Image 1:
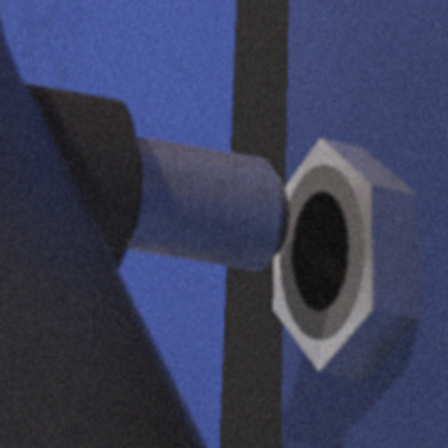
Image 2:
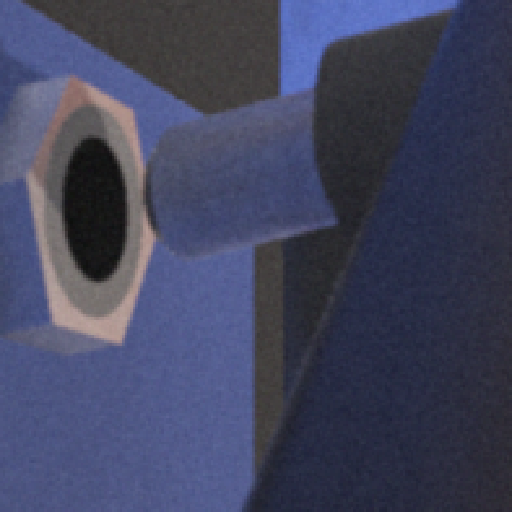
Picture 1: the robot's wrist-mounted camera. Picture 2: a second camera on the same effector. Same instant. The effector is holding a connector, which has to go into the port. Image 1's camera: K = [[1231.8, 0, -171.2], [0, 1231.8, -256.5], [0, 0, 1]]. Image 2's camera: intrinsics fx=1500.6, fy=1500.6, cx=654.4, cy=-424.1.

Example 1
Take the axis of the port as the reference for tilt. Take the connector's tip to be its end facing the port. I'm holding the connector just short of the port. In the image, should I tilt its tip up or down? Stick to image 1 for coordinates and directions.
Down
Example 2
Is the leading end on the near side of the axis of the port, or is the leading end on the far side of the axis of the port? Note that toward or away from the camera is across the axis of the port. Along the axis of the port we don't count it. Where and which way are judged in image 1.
far side
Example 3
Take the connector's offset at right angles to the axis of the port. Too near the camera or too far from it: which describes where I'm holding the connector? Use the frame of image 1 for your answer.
Too far from it.
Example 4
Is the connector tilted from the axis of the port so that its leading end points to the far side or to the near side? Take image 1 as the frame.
near side
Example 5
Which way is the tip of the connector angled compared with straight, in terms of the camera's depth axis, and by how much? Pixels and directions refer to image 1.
Toward the camera, 2°
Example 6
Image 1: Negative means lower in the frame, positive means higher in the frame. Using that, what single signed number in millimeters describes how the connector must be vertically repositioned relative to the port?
-2 mm
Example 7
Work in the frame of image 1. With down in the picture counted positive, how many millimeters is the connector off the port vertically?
-2 mm
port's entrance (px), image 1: [319, 250]
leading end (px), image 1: [272, 216]
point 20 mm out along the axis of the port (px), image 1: [86, 199]
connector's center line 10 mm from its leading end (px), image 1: [155, 196]
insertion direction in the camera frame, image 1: [0.97, 0.23, 0.06]
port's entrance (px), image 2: [96, 208]
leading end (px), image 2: [164, 197]
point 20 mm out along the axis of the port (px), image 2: [379, 146]
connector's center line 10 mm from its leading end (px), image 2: [301, 160]
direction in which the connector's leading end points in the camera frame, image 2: [-0.96, 0.28, 0.07]
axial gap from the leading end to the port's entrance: 4 mm
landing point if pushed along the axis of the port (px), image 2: [109, 209]
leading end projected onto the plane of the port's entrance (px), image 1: [317, 225]
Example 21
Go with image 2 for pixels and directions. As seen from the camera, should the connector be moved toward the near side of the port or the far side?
near
